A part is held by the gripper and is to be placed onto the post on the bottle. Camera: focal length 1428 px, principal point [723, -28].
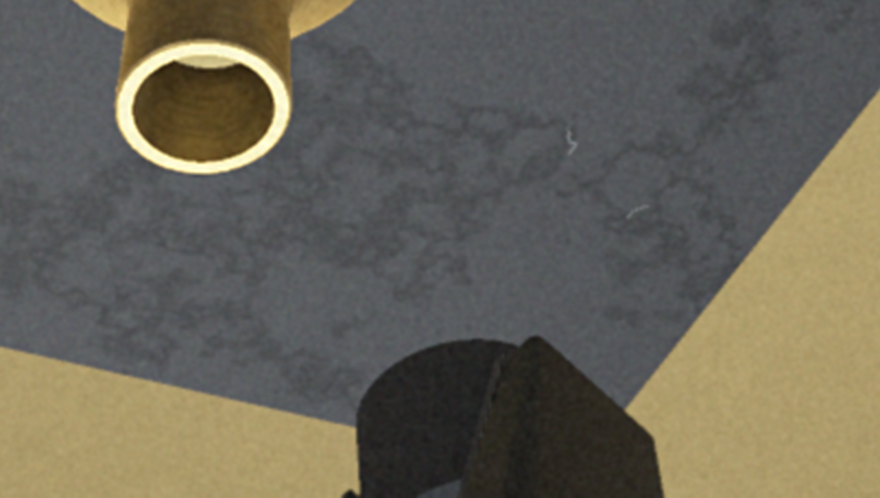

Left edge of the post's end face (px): [115, 116]
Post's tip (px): [204, 110]
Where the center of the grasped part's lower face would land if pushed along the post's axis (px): [437, 256]
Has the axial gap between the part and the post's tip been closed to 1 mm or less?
No
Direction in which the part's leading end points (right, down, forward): [-0.26, -0.53, 0.81]
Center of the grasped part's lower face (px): [459, 409]
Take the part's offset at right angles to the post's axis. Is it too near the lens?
No
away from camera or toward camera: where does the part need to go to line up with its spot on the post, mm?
toward camera, 24.9 mm
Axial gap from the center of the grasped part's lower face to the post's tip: 24.3 mm
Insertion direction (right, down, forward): [-0.26, -0.53, 0.81]
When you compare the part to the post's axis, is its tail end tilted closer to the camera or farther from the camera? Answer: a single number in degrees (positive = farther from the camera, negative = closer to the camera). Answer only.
0
